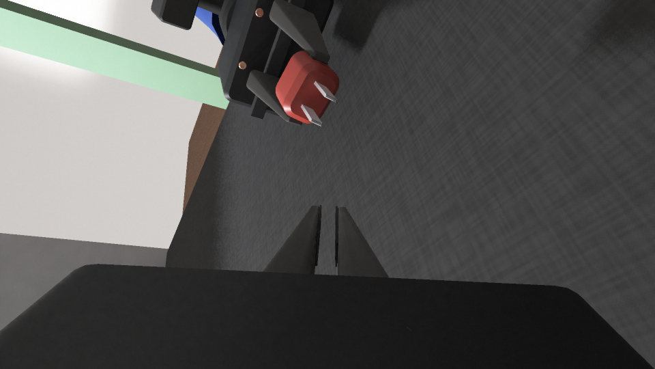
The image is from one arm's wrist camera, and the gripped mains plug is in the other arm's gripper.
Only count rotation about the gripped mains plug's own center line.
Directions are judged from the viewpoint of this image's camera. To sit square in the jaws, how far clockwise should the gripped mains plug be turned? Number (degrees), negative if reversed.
-8

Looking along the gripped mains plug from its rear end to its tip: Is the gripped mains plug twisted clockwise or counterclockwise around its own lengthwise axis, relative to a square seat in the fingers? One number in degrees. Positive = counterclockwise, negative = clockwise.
8

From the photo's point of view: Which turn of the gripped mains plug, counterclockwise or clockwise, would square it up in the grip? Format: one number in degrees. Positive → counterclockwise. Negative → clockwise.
8

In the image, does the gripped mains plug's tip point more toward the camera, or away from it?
toward

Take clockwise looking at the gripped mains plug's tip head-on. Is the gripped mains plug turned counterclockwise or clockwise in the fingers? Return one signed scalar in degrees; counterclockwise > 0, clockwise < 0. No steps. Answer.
-8
